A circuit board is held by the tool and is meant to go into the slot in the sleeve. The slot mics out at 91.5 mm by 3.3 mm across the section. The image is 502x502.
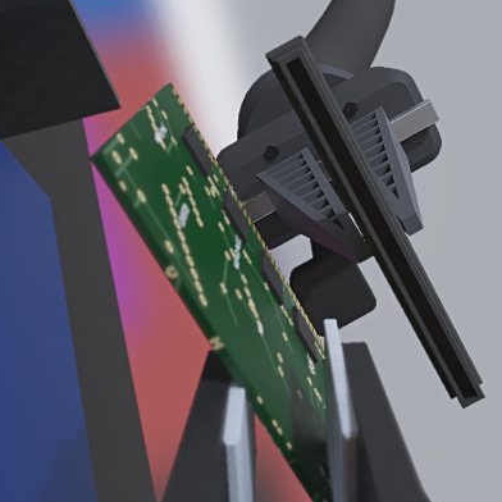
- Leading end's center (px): [275, 269]
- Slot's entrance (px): [389, 243]
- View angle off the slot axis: 22°
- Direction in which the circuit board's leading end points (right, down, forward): [-0.10, -0.28, 0.95]
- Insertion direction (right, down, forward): [-0.09, -0.24, 0.97]
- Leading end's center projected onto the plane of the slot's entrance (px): [275, 262]
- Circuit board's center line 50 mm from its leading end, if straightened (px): [282, 397]
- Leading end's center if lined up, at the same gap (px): [392, 249]
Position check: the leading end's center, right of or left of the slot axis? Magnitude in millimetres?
Left, 25.6 mm
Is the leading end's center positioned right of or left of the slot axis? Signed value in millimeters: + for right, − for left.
-25.6
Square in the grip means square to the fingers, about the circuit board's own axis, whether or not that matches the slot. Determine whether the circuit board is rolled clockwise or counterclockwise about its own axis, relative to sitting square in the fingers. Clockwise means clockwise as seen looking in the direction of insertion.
Counterclockwise
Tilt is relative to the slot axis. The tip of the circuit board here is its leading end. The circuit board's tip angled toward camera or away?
toward
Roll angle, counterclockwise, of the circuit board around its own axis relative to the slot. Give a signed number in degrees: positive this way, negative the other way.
-1
